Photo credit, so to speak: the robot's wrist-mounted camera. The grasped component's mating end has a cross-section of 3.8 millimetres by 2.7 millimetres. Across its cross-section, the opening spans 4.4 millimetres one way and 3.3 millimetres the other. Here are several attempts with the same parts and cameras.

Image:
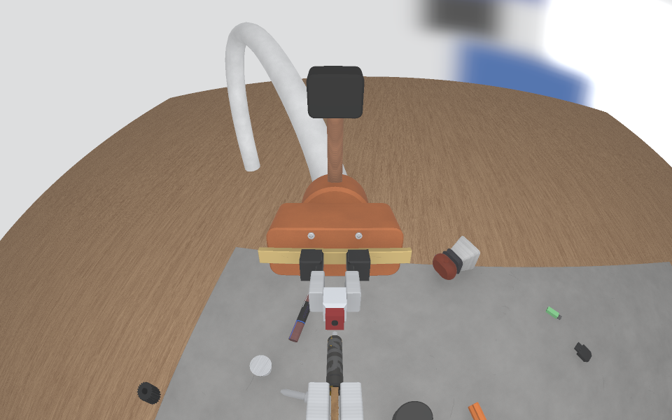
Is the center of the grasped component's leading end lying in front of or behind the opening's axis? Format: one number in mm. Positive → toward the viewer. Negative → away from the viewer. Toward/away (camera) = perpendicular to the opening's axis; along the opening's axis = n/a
0.0
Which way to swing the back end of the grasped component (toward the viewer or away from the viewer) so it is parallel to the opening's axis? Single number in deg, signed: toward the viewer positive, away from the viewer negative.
0
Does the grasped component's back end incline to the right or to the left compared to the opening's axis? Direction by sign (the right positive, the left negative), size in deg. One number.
0
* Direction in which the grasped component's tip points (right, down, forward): [0.00, -0.39, 0.92]

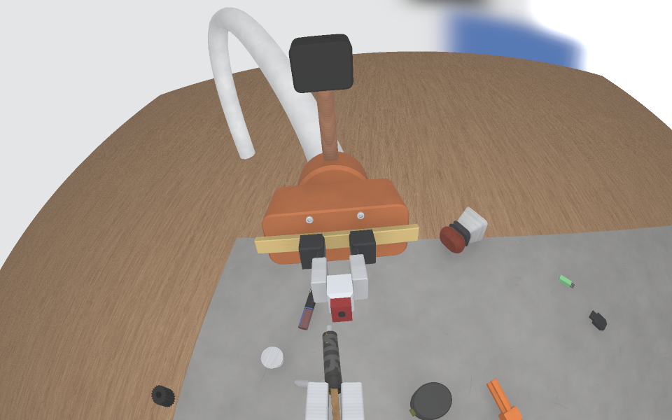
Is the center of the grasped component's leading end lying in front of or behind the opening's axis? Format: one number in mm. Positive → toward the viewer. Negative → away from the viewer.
-6.6
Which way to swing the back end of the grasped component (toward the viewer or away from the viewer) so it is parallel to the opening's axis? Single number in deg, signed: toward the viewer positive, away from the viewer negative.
+6
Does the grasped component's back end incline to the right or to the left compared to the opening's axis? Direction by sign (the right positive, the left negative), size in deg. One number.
+2
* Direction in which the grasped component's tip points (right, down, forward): [-0.08, -0.54, 0.84]
